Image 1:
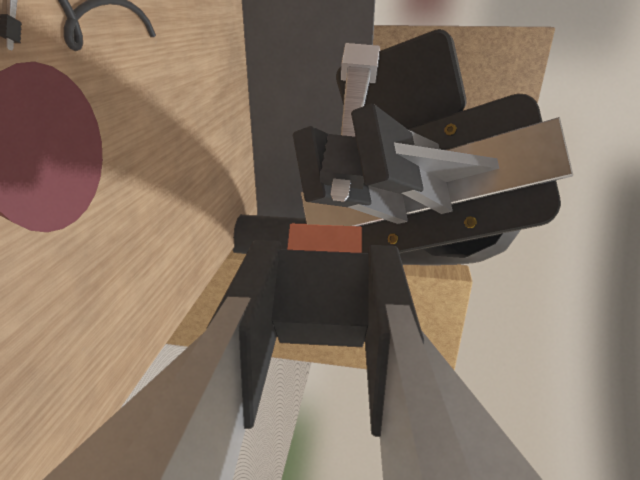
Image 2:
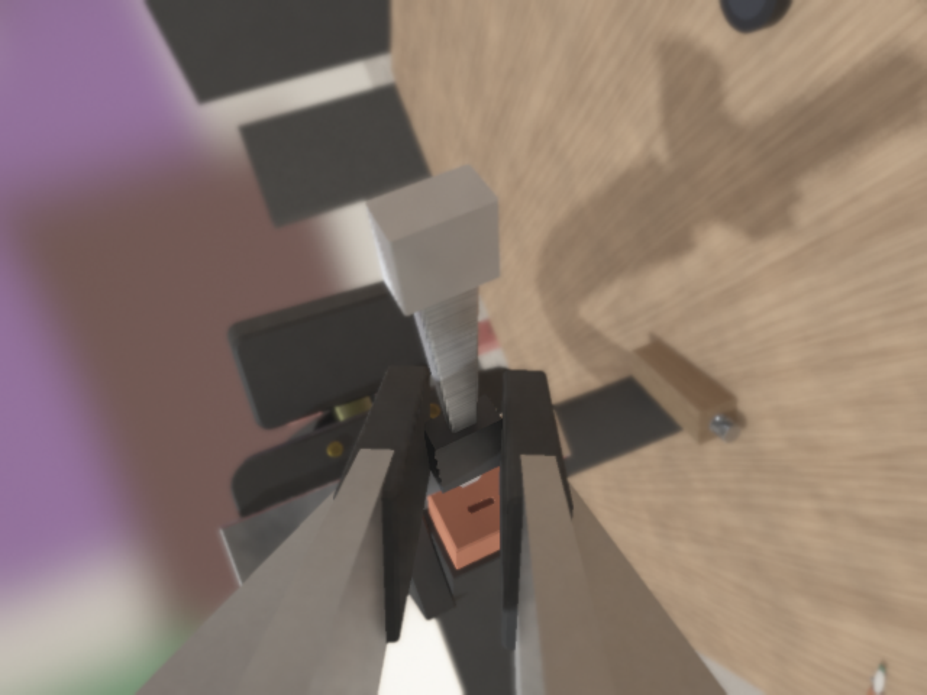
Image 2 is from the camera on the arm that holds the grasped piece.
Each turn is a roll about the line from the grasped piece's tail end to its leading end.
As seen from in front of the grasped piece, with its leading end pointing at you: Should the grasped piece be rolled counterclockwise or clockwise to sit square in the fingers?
counterclockwise
